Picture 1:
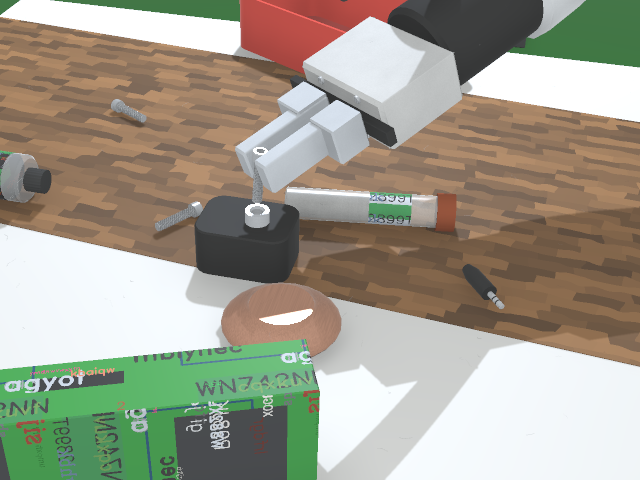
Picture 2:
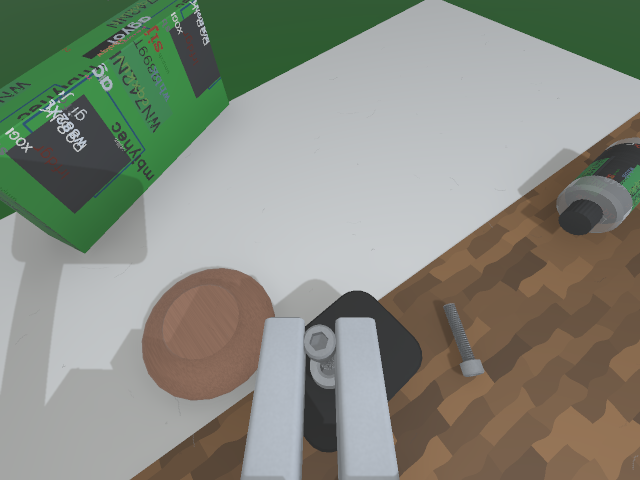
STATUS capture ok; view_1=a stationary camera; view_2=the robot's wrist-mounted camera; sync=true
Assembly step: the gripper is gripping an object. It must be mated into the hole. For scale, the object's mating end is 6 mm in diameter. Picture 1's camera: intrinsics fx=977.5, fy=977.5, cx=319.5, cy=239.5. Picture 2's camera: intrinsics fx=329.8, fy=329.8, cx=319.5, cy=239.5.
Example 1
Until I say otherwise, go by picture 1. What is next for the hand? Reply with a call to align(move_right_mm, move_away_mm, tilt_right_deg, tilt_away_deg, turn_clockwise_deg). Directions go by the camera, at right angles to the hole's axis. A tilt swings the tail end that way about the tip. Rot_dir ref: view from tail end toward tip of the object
align(0.0, 0.0, -4, 1, 0)

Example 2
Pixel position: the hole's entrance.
[257, 210]

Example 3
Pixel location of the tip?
[257, 200]

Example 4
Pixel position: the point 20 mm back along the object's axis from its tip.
[259, 171]

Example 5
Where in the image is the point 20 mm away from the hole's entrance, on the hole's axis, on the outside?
[256, 180]

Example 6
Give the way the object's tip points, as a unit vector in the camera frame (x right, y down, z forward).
[-0.10, 0.81, 0.58]

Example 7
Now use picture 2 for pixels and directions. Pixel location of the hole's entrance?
[328, 365]

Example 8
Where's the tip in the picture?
[328, 361]

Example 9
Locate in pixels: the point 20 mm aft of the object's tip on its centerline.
[323, 350]

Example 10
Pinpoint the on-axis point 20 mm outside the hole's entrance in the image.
[327, 352]

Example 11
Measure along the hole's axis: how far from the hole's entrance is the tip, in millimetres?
6.6 mm

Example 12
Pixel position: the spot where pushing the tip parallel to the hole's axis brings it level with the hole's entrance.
[328, 365]

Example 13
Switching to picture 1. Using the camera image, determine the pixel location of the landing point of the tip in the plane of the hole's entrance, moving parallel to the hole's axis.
[257, 210]

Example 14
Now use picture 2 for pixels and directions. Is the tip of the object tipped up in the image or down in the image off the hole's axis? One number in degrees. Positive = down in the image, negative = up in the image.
-2
